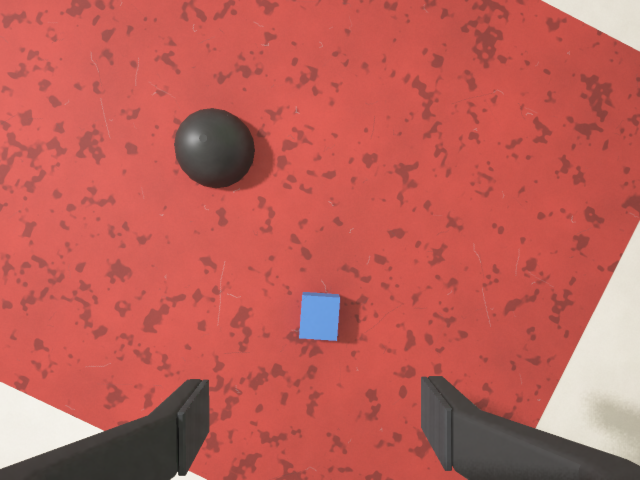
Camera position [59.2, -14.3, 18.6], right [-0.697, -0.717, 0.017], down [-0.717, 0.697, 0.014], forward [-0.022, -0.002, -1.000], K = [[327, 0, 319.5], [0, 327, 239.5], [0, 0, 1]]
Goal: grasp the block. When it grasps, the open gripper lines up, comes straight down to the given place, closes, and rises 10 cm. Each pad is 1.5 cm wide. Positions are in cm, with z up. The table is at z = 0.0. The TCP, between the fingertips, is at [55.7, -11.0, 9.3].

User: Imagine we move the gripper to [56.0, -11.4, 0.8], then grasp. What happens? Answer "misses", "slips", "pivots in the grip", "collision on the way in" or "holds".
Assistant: holds

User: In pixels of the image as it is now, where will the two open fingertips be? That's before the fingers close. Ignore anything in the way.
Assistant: [262, 314] and [372, 313]

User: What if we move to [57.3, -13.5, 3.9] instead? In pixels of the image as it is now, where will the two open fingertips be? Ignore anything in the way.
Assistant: [263, 279] and [396, 278]

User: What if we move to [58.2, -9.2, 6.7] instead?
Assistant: [150, 354] and [316, 352]

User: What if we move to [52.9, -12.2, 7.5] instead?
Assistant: [310, 412] and [484, 409]

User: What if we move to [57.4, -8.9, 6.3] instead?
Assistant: [164, 371] and [324, 369]

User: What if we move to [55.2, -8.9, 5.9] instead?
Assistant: [210, 407] and [364, 405]

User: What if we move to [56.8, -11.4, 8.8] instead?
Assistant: [198, 362] and [399, 359]

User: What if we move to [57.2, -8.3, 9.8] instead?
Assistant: [93, 447] and [316, 443]
